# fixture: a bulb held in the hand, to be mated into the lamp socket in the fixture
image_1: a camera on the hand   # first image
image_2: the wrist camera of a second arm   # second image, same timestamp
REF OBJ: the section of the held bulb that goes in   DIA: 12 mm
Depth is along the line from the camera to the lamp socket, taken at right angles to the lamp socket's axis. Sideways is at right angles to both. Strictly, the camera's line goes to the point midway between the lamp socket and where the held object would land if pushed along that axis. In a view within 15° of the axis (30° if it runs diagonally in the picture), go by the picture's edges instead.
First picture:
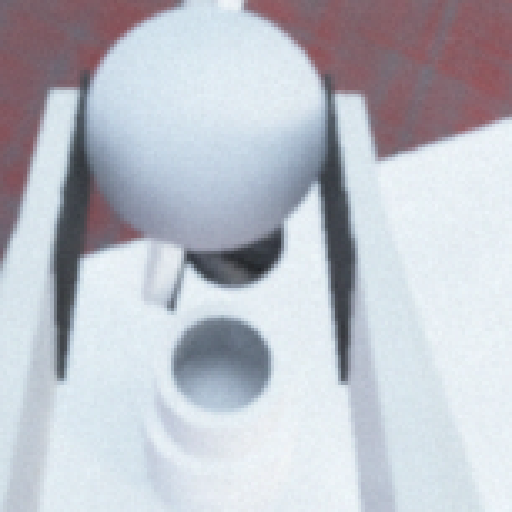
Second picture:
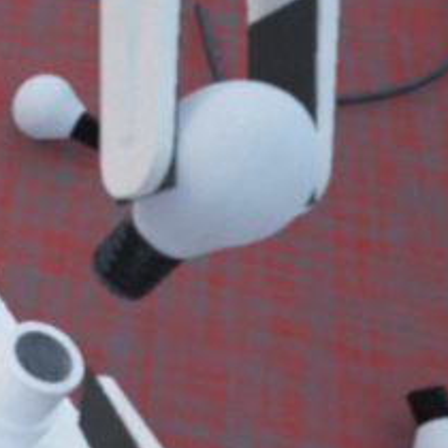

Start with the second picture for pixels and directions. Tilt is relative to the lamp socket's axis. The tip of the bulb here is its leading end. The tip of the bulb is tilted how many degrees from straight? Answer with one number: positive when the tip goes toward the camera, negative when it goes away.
+5°
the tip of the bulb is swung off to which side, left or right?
left
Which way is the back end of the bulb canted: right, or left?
It's canted right.
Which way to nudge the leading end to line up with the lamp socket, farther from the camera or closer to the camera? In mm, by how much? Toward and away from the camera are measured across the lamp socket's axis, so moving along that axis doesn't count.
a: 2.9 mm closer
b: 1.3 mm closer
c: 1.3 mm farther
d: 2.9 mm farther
d
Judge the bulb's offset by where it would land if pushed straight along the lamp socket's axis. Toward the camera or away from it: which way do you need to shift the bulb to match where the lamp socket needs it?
Away
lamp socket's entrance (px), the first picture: [221, 363]
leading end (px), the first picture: [235, 242]
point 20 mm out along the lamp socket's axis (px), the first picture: [224, 301]
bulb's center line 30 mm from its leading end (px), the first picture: [201, 109]
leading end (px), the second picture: [118, 274]
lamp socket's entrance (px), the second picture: [43, 356]
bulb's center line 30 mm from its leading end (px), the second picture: [246, 147]
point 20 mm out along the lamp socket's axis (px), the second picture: [91, 295]
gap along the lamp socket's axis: 29.7 mm
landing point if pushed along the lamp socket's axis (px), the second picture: [42, 368]
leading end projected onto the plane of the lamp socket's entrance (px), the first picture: [230, 341]
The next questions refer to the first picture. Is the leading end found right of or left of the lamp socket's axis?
right
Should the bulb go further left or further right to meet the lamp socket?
left
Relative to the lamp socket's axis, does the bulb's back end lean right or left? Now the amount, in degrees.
left, 7°
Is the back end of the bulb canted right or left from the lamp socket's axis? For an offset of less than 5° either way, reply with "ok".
left
